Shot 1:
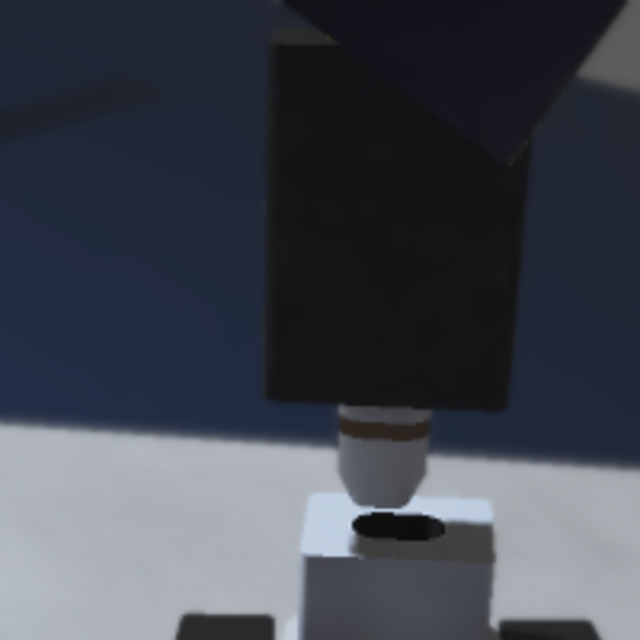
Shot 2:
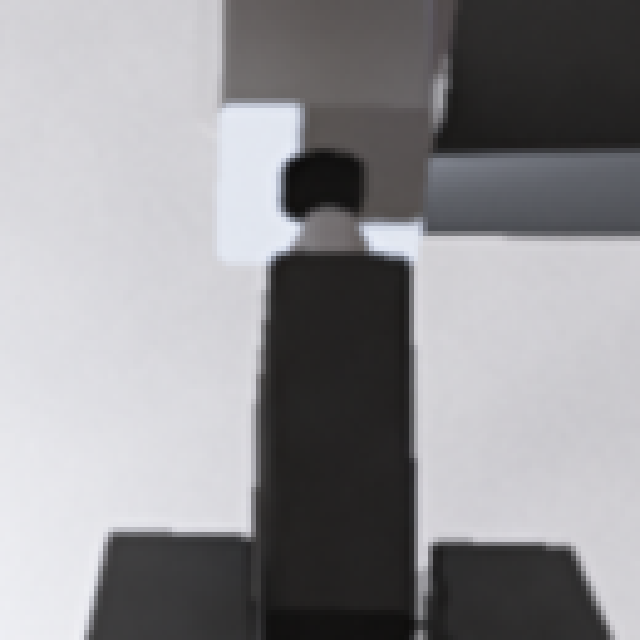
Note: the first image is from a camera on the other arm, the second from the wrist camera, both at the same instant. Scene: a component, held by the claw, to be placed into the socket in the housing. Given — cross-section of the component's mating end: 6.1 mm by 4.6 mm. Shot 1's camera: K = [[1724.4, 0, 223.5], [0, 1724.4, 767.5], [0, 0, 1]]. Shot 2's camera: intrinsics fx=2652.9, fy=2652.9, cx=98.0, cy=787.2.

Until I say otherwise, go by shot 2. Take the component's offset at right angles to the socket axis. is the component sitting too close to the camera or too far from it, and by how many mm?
too far from the camera, 1.4 mm
